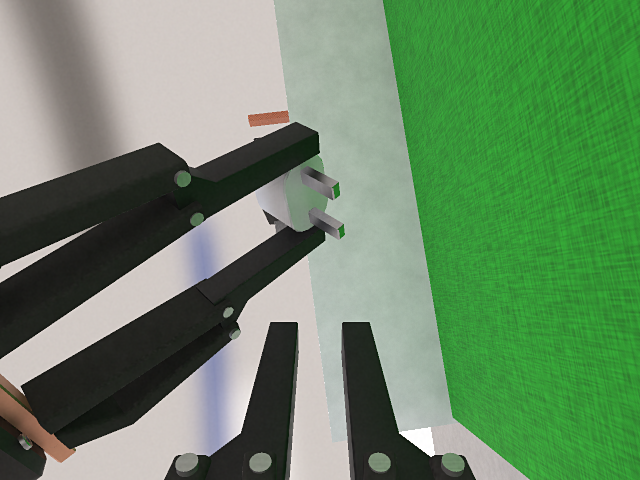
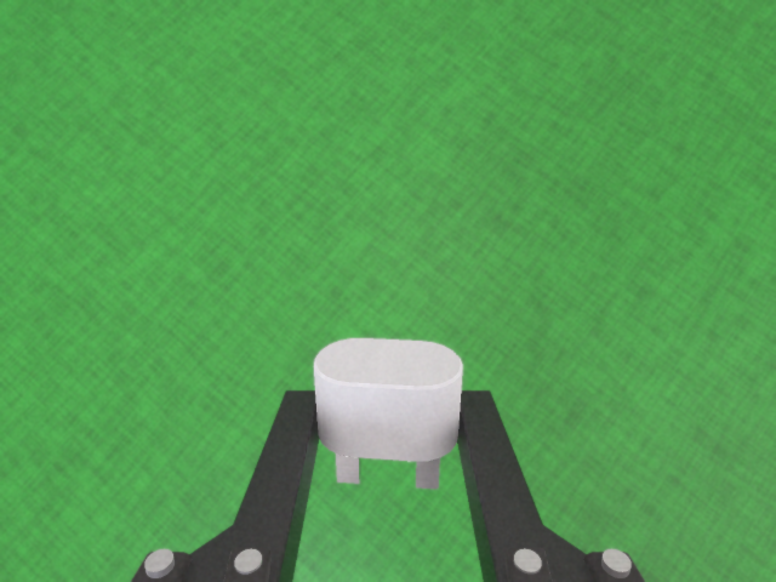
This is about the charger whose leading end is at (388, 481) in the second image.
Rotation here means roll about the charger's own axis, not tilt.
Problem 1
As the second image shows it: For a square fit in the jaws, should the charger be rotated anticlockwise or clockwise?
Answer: anticlockwise
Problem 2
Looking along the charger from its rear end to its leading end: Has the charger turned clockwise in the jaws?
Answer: yes
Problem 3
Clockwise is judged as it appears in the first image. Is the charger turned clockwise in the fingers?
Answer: no
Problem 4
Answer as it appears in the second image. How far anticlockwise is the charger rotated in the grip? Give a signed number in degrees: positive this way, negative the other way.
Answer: -6
